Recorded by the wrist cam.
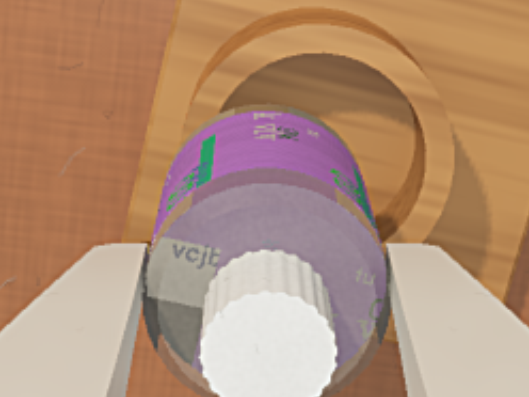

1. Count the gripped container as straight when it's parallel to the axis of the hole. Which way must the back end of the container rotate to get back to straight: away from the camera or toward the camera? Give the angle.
Toward the camera, 3°
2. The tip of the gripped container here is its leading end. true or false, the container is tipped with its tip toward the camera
true
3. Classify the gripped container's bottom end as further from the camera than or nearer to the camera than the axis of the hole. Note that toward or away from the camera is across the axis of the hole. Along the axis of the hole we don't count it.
further
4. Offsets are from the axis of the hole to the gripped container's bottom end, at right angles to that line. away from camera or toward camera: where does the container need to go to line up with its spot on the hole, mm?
toward camera, 2.3 mm
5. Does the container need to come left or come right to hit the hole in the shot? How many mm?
Right, 8.5 mm
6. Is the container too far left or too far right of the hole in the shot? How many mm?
Left, 8.5 mm
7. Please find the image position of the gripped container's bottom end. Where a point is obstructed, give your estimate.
(264, 197)
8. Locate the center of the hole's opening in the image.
(316, 160)
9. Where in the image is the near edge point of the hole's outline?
(309, 53)
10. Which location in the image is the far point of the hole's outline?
(323, 264)
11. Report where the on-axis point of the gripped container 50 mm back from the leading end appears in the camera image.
(268, 347)
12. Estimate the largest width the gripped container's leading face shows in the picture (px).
173 px
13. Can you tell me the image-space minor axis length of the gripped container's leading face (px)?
163 px
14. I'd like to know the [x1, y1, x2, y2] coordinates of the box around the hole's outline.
[207, 53, 425, 264]
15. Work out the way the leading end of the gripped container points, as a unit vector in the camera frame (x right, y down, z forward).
[-0.01, -0.27, 0.96]
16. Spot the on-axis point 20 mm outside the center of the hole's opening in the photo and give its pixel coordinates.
(322, 196)
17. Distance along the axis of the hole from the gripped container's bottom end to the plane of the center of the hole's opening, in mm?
Hard to tell when looking along the axis: probably 0 to 15 mm. A side view would help.
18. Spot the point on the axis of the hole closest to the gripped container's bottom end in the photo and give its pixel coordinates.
(319, 178)
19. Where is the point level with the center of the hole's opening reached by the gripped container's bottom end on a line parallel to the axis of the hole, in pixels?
(264, 178)
